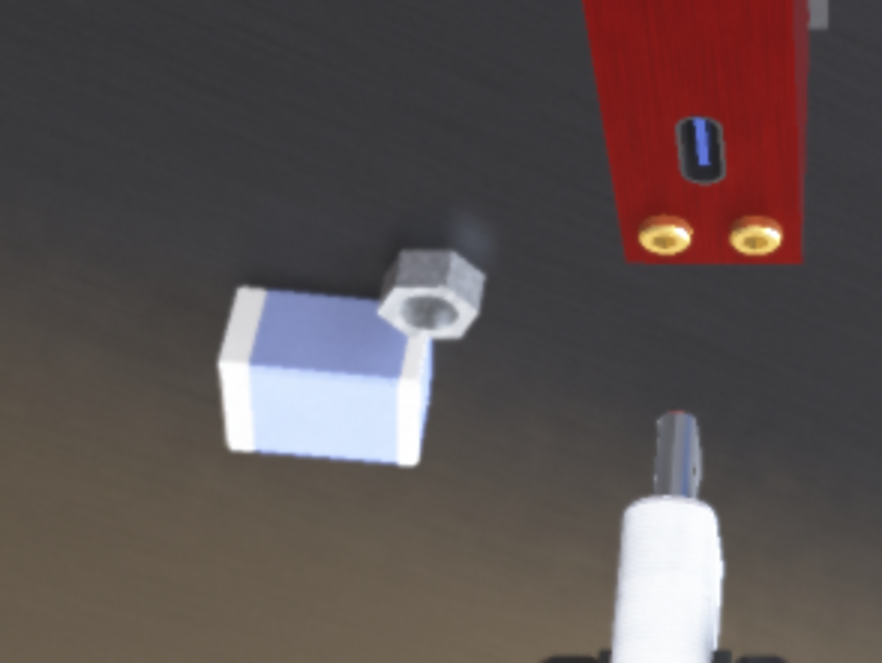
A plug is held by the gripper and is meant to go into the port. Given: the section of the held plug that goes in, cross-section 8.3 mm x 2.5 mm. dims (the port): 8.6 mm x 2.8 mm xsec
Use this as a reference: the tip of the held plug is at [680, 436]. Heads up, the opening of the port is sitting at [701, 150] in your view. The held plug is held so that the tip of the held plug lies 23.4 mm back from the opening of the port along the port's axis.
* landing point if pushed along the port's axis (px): [700, 149]
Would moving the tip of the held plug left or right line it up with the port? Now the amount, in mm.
right, 0.1 mm
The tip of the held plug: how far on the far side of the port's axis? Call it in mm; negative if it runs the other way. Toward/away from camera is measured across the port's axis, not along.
-0.1
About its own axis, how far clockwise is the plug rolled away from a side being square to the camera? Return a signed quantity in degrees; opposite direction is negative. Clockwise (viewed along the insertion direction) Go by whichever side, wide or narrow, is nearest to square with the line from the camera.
-5
